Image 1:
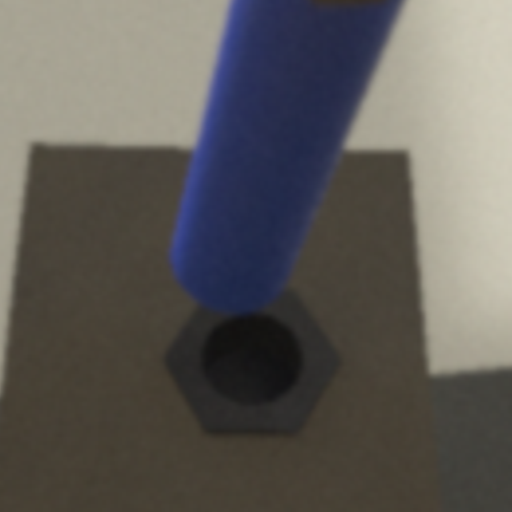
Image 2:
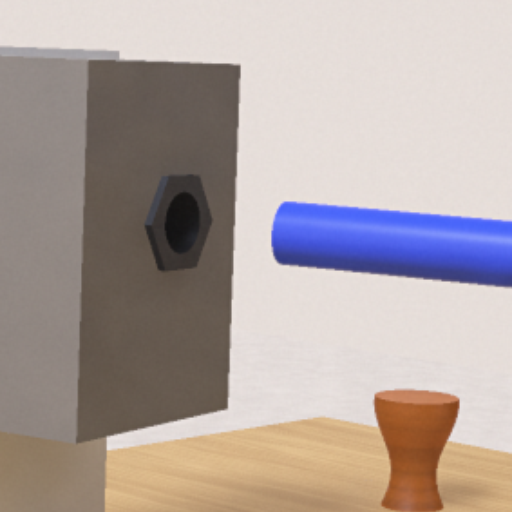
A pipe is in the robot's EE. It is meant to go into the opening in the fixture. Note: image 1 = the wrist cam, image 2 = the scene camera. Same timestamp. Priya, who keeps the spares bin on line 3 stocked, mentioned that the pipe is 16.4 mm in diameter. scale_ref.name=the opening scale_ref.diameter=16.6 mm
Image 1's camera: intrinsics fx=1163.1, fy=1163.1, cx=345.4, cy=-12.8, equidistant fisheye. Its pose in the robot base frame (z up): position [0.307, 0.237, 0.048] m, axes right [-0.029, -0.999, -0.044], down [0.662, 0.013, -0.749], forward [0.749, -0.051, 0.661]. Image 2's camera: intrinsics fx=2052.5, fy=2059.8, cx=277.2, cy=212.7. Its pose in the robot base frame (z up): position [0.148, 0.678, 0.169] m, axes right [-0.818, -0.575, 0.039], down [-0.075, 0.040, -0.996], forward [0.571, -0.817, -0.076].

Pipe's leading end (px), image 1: (231, 259)
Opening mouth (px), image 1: (252, 358)
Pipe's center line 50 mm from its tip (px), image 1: (303, 37)
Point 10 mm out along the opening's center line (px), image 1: (253, 332)
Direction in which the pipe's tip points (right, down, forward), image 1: [-0.23, 0.64, 0.74]
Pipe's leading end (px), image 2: (284, 232)
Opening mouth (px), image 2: (182, 222)
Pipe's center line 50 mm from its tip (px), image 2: (469, 250)
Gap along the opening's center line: 34.0 mm
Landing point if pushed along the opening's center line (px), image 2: (175, 222)
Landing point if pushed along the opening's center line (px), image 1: (230, 357)
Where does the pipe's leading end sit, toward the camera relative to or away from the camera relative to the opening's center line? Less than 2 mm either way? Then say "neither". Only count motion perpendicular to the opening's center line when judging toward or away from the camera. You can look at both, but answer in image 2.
Toward
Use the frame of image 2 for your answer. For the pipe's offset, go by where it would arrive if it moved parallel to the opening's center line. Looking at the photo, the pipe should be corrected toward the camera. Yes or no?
No
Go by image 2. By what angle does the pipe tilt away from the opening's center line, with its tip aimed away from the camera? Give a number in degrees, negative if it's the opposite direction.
-8.3
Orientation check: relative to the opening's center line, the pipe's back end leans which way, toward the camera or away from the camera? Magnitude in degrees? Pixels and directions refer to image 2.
Away, 8.3°
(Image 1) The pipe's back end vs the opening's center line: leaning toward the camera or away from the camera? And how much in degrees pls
Toward, 0.8°
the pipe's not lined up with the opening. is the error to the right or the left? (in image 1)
to the left
